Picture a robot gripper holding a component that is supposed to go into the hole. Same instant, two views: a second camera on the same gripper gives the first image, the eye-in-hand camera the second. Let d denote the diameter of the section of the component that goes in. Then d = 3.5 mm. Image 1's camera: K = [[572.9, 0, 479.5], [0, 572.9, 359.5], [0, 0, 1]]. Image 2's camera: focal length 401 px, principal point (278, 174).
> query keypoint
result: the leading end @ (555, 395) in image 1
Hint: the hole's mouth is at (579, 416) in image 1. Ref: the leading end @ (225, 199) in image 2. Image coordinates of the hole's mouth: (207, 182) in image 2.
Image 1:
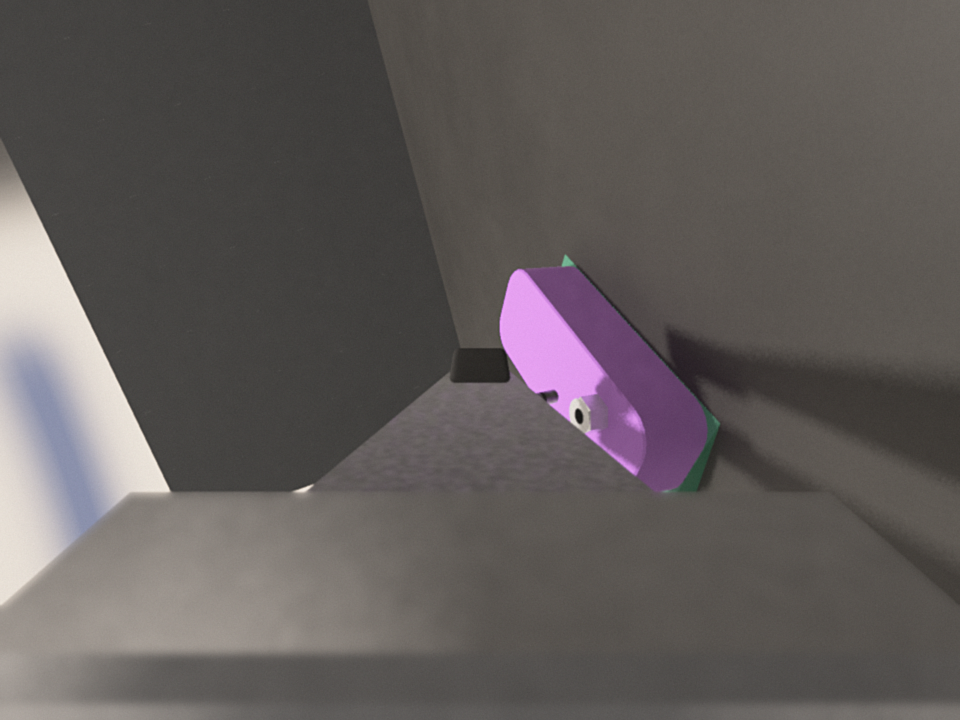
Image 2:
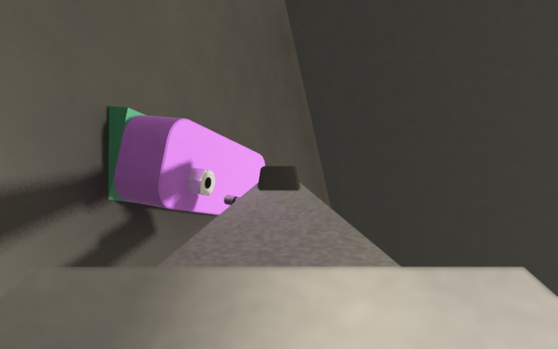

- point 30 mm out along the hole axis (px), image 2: (284, 194)
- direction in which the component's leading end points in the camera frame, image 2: [-0.86, -0.15, 0.49]
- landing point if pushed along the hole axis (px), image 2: (211, 196)
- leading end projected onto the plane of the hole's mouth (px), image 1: (576, 392)

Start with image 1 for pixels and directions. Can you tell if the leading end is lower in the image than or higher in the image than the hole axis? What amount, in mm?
higher, 6.1 mm

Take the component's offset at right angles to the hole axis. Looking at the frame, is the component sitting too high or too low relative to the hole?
Too high

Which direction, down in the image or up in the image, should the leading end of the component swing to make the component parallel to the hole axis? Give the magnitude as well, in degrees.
down, 3°

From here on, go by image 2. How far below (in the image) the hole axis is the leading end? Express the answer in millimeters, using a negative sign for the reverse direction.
4.8

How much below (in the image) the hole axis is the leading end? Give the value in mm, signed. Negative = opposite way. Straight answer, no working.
4.8
